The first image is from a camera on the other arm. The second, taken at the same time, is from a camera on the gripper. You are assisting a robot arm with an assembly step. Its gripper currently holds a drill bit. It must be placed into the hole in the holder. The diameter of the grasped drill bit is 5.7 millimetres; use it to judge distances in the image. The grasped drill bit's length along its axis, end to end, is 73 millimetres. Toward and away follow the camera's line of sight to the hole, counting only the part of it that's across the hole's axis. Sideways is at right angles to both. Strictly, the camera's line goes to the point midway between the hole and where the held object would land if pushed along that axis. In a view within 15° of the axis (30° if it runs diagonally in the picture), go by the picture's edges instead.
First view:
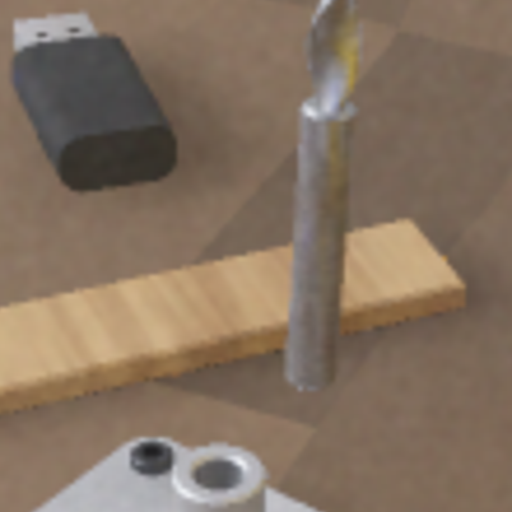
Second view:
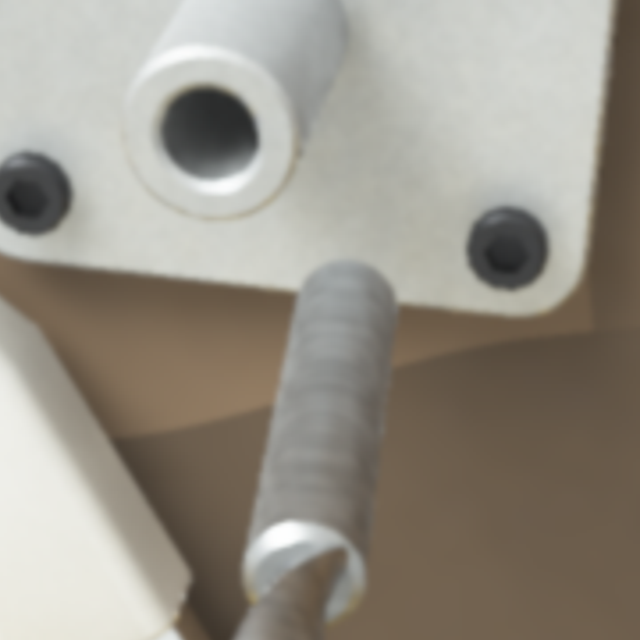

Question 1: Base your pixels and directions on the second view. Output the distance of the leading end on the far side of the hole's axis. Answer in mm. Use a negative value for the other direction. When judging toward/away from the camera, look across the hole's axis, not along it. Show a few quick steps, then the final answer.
The second view: leading end at (347, 302), hole at (208, 137)
The first view: leading end at (310, 379), hole at (218, 471)
Let g be the gap along the axis, d the offset away from the second view's camera, and s the offset to the right in the second view
s ≈ 11.2 mm
In the second view it looks 4.3 mm out along the axis: 0.4 g + 0.91 d - 0.08 s = 4.3
In the first view it looks 10.3 mm out along the axis: 0.79 g - 0.52 d + 0.32 s = 10.3
Solving: g = 9.5 mm, d = 1.5 mm
=> 1.5
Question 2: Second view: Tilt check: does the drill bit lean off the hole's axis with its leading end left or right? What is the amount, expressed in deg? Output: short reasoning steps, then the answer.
Leading end at (347, 302)
30 mm back along its center line: (307, 554)
If it were straight, that would be at (257, 557)
The difference has a component of 44.4 px right
At about 21.13 px/mm, that's 44.4 / 21.13 = 2.1 mm
Its rear end leans asin(2.1 / 30) = 4° that way, so its leading end points left
=> left, 4°
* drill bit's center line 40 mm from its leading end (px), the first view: (333, 37)
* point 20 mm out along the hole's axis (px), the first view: (218, 323)
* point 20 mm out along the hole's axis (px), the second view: (137, 270)
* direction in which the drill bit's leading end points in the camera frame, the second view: [0.01, -0.51, 0.86]
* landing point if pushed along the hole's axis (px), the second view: (370, 239)
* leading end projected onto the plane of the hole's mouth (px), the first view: (308, 447)
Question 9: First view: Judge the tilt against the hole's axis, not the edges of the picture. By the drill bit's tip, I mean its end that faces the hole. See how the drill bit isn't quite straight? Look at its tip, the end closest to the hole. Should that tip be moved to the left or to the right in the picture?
Right
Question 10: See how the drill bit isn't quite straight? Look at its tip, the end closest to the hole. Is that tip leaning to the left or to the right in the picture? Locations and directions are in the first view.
Left
